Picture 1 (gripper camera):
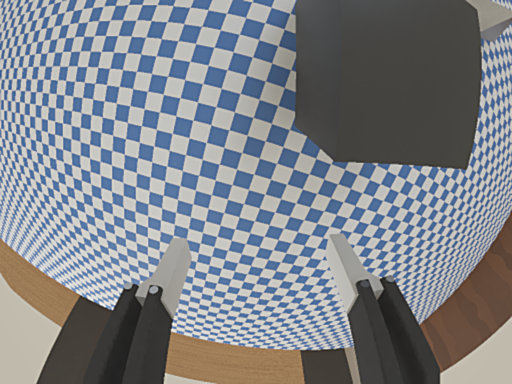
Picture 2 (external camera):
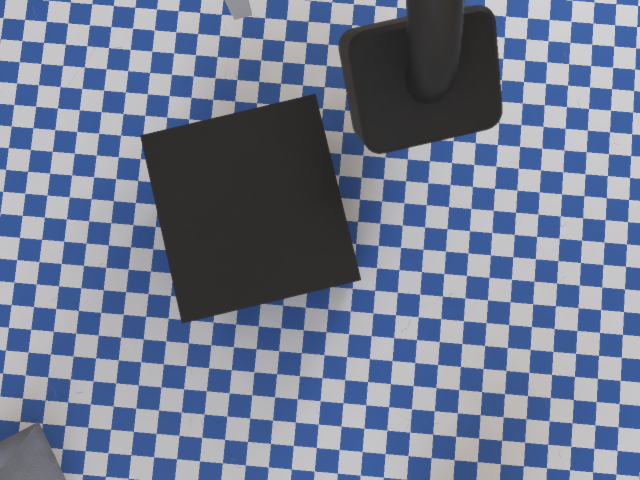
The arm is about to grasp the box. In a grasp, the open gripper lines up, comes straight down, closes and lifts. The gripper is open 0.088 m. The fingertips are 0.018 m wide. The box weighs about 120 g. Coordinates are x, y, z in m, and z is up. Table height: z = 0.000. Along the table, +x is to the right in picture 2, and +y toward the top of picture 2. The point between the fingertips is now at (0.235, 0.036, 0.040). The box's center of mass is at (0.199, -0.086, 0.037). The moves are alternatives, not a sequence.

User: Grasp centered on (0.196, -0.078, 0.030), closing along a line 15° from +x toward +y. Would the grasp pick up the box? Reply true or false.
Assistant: true

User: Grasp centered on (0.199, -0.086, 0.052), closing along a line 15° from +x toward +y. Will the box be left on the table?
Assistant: No

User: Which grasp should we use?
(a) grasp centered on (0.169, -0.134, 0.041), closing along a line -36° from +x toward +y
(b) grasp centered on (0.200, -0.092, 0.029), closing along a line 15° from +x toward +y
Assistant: (b)

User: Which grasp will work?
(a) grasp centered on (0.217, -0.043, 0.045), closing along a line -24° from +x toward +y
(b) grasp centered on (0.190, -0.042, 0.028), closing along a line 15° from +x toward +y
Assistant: (b)
